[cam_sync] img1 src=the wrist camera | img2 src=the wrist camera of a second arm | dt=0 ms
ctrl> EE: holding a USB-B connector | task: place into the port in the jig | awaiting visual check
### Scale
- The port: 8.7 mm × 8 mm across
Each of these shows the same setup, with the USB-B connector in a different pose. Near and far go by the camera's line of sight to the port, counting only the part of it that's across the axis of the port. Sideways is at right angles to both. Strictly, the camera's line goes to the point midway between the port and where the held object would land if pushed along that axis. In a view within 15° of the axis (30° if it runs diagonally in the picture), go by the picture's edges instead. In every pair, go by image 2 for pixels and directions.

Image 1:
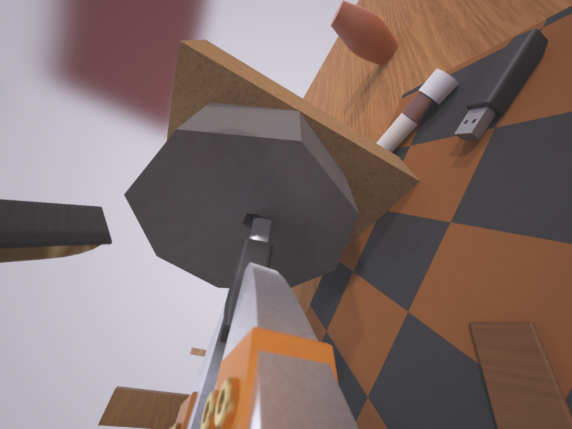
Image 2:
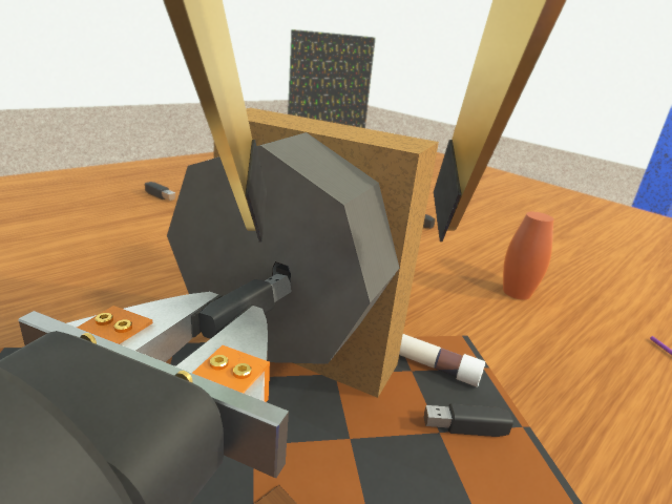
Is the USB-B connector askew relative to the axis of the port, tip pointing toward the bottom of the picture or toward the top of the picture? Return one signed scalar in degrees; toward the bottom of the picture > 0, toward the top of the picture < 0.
+5.3
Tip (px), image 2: [283, 282]
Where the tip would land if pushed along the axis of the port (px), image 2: [286, 280]

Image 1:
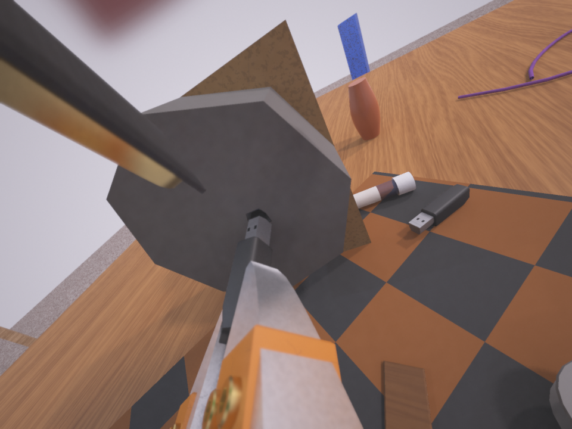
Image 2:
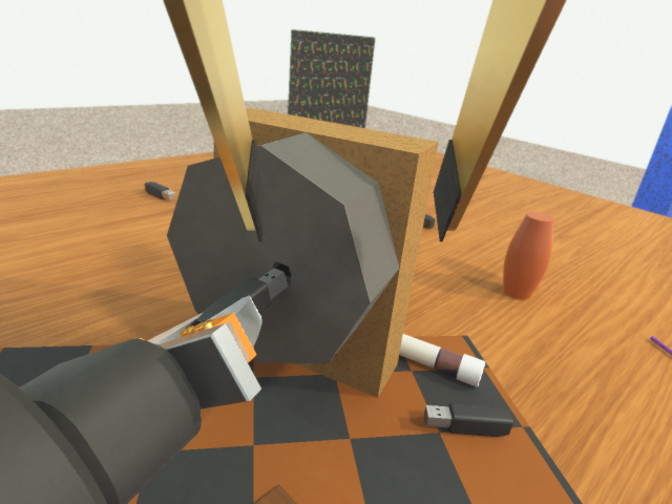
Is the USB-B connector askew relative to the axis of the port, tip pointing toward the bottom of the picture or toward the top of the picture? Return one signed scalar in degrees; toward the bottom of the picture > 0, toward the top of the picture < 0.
-0.5
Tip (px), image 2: [279, 276]
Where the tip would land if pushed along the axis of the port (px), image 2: [281, 275]

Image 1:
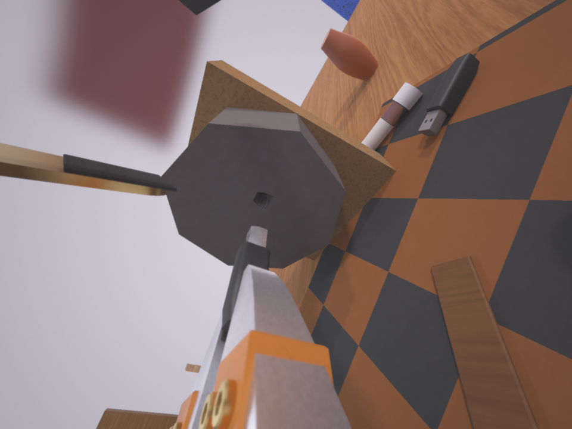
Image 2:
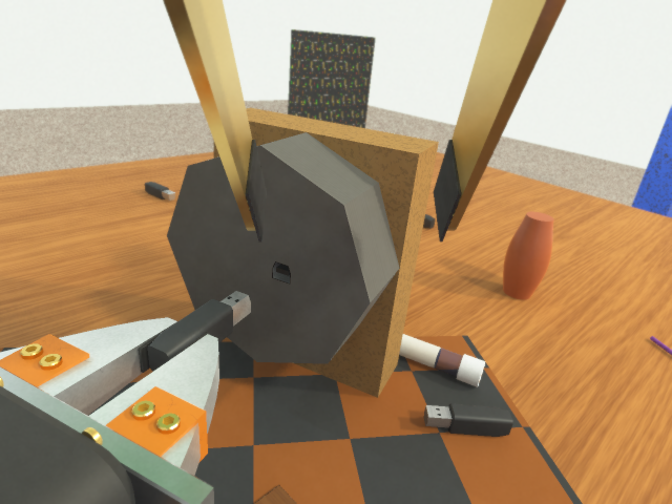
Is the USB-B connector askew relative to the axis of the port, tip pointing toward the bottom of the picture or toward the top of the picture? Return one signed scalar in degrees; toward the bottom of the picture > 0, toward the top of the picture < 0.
0.0
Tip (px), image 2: [242, 300]
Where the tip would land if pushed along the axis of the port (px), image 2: [281, 272]

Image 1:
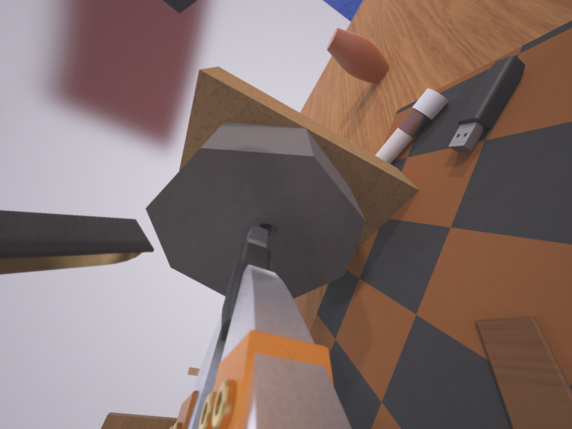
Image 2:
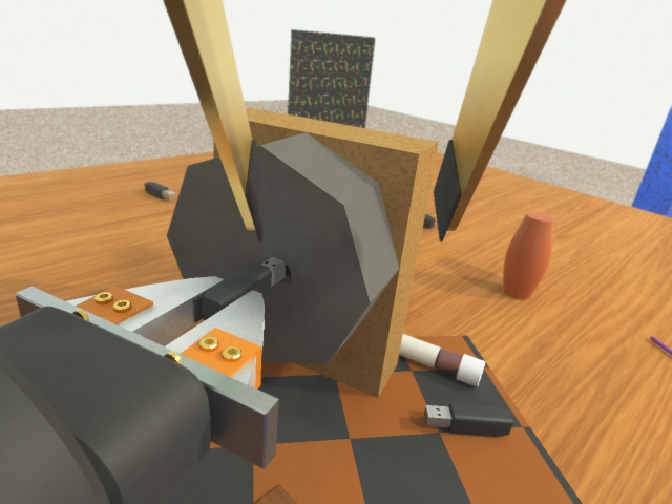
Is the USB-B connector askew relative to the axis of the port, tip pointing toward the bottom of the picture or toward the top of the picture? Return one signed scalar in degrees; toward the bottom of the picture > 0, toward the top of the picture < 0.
+0.5
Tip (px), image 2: [277, 266]
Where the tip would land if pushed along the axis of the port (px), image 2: [281, 263]
